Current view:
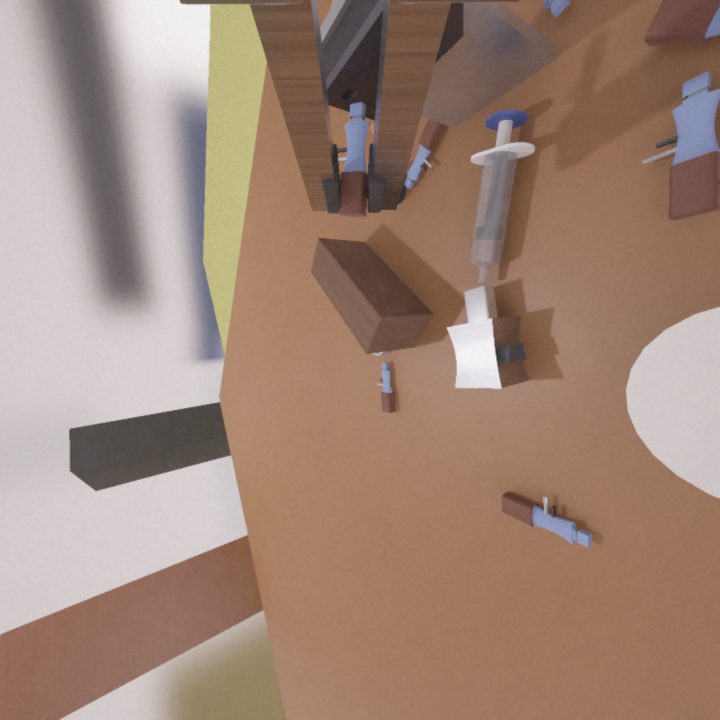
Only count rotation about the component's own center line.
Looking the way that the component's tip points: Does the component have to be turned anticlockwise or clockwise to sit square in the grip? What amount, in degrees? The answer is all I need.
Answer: 27 degrees clockwise

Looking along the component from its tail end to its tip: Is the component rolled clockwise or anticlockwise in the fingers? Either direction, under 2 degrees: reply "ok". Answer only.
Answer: Anticlockwise

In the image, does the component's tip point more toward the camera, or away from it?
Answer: Away
